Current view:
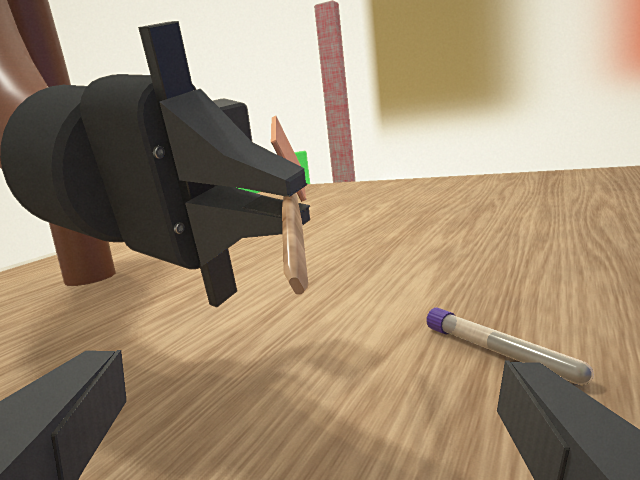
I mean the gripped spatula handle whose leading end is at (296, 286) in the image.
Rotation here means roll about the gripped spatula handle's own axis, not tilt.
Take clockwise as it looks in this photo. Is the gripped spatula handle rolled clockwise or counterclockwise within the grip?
counterclockwise
